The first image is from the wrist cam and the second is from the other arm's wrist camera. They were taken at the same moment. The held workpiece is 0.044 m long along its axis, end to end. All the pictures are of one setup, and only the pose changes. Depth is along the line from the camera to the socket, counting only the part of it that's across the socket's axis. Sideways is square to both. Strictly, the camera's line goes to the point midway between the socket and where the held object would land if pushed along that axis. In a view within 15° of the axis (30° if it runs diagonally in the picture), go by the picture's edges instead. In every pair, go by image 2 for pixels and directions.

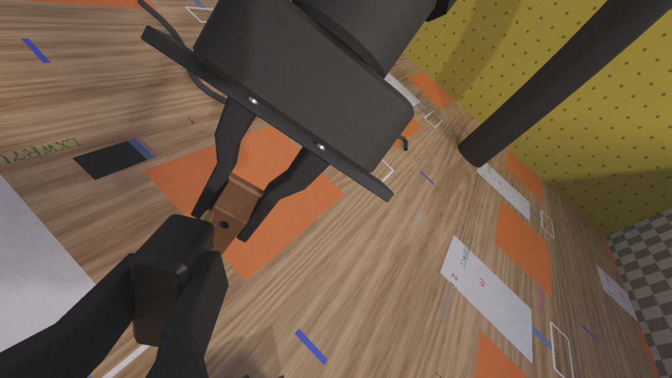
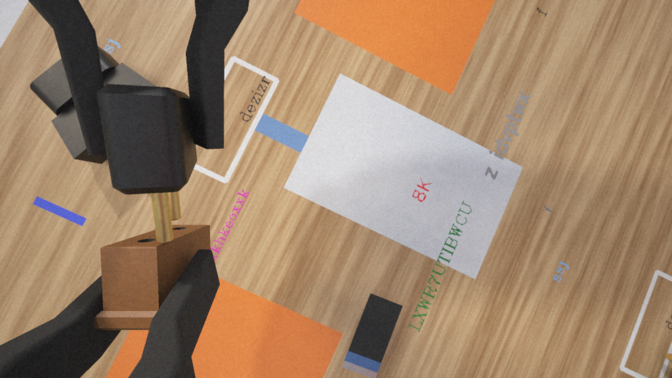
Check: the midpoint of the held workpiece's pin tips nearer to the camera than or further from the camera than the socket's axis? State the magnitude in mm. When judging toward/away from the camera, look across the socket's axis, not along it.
Nearer, 5.3 mm

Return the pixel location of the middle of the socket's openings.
(164, 233)

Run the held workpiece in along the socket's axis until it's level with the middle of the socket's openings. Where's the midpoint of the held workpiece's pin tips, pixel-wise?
(170, 236)

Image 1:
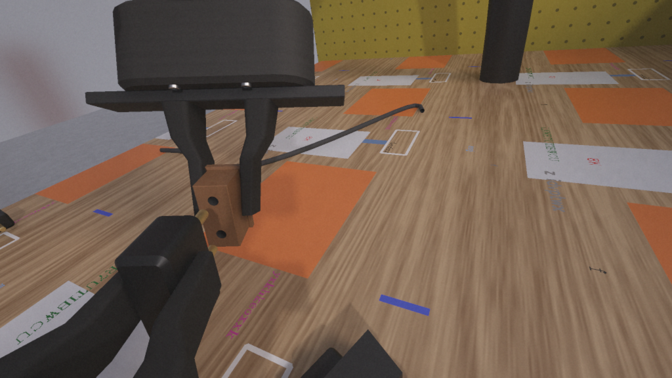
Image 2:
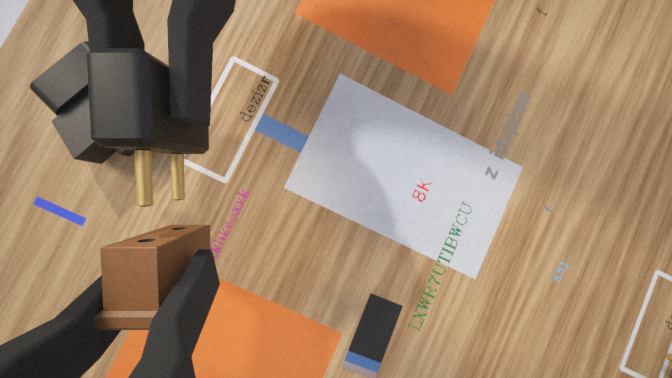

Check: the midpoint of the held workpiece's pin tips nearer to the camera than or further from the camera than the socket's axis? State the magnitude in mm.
0.0 mm

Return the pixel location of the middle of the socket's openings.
(164, 233)

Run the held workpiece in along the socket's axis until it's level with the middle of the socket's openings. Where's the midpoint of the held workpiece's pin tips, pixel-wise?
(164, 233)

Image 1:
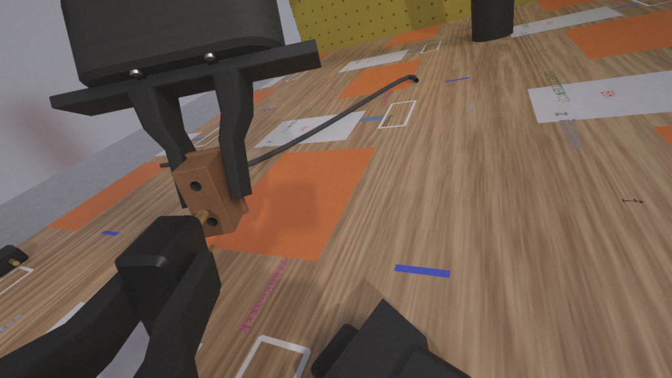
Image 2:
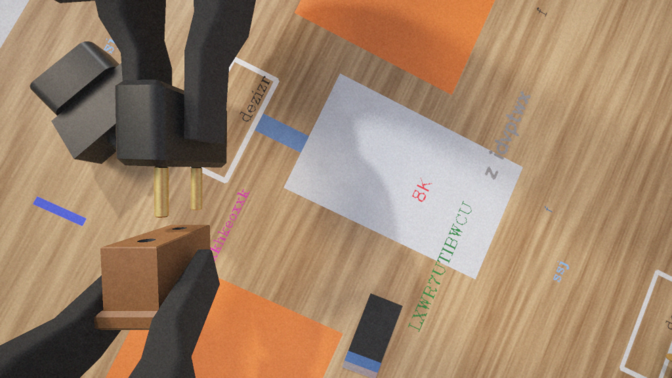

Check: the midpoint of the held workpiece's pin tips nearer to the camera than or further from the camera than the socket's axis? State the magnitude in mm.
Further, 9.3 mm

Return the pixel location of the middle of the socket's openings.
(164, 233)

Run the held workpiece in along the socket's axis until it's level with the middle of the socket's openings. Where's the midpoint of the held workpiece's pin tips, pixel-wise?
(181, 227)

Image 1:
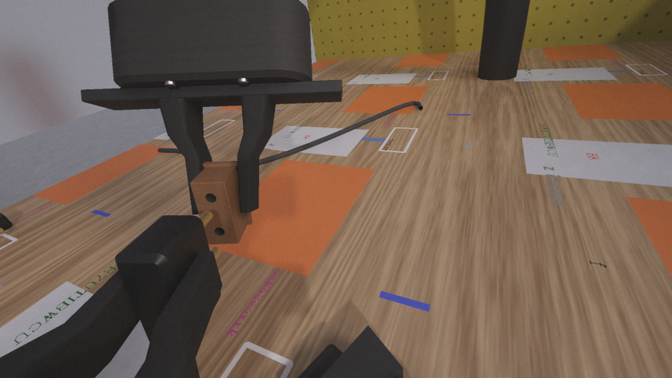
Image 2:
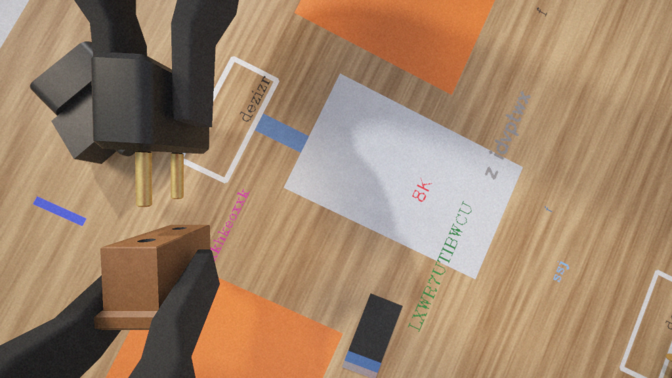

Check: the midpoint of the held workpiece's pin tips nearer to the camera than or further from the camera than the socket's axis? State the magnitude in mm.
Further, 3.4 mm

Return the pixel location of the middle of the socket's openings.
(164, 233)

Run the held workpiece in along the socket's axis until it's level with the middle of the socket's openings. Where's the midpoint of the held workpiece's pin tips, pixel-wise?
(163, 232)

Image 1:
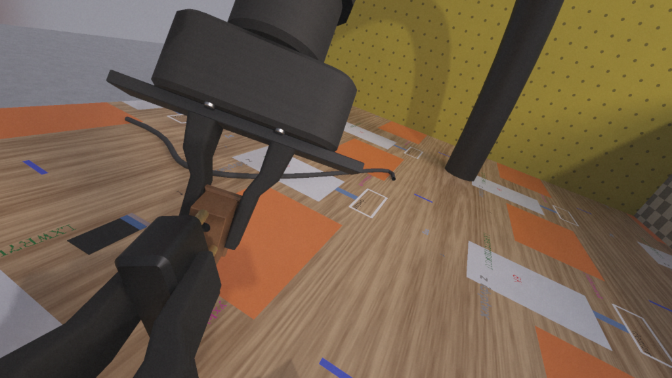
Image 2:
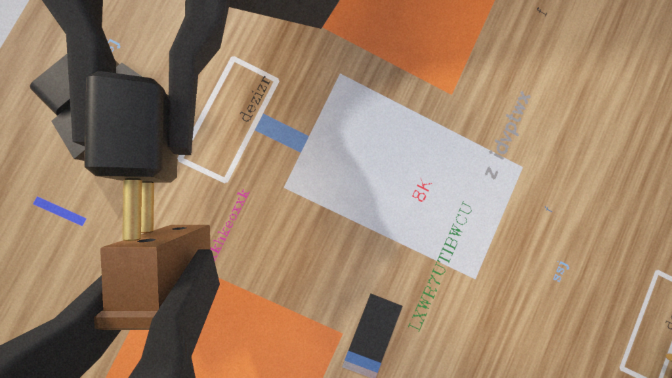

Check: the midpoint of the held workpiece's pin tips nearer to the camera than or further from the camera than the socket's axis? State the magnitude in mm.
Nearer, 6.4 mm

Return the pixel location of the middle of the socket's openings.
(164, 233)

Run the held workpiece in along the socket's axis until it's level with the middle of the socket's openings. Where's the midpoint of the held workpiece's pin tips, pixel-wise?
(139, 240)
